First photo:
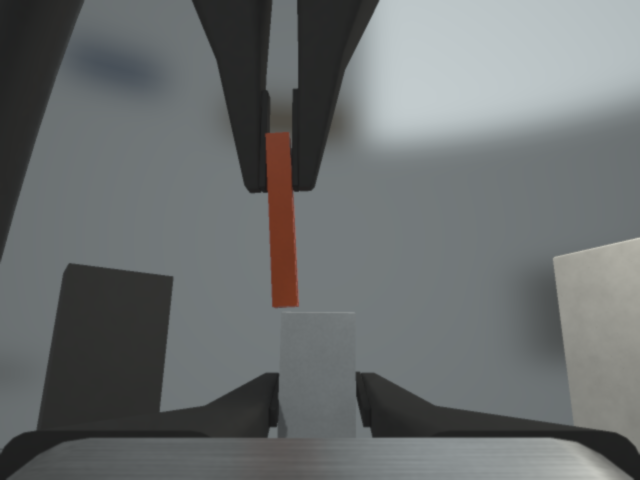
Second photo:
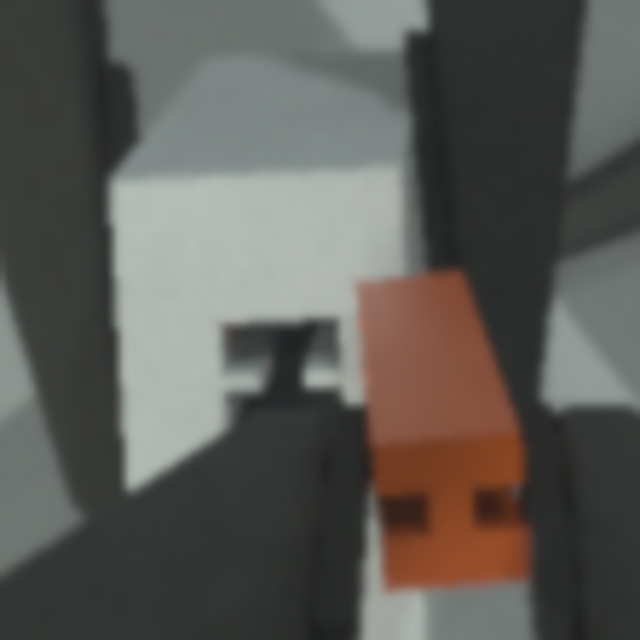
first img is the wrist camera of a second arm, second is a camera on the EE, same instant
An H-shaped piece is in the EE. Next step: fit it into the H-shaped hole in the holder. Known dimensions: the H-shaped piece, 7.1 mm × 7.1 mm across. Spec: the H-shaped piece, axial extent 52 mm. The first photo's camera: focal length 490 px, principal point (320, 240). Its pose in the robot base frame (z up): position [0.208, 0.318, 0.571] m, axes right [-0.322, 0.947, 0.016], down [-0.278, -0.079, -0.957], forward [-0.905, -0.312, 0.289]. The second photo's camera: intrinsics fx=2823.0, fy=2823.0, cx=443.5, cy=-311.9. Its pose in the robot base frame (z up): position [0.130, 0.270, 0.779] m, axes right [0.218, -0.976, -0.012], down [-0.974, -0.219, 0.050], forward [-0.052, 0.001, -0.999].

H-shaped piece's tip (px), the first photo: (285, 307)
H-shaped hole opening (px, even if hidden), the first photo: (317, 316)
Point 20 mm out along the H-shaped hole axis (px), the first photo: (318, 250)
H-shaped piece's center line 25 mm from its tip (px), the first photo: (282, 222)
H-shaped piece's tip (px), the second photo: (411, 329)
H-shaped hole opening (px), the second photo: (284, 379)
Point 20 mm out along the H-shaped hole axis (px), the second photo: (260, 459)
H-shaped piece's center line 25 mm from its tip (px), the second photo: (427, 402)
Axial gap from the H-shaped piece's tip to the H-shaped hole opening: 2.3 mm
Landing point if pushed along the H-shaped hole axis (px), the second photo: (412, 322)
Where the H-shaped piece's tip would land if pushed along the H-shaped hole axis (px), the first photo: (285, 315)
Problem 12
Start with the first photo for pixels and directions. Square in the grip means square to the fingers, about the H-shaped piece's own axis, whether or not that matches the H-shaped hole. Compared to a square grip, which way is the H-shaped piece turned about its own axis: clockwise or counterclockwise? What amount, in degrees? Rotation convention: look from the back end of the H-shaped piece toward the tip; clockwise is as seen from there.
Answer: 3° counterclockwise
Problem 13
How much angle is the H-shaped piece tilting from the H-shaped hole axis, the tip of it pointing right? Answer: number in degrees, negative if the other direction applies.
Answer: 4
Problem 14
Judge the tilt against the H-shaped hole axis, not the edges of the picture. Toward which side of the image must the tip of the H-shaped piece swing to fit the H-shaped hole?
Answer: Left
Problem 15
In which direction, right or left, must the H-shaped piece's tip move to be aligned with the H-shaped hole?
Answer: Right
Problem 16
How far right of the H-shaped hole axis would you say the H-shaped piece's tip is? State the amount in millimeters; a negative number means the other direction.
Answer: -9.2
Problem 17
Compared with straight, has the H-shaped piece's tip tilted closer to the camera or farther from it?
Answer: Farther from the camera.
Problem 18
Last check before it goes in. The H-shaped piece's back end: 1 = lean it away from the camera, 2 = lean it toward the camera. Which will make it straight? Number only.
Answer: 1
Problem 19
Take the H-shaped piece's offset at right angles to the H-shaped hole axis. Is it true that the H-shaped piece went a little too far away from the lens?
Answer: No
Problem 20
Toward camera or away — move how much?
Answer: 2.6 mm away from the camera.
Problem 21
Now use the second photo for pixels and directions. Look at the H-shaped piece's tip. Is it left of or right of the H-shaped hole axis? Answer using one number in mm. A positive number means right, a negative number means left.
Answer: 8.7
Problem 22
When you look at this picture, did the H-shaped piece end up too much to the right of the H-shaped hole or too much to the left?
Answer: right
